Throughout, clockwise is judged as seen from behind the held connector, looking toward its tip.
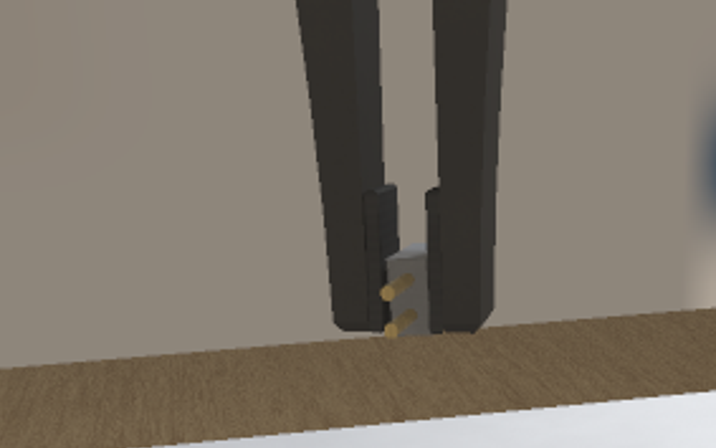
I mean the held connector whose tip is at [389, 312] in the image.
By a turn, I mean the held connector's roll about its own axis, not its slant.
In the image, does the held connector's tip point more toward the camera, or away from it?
Toward

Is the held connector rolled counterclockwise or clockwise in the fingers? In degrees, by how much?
Clockwise, 3°
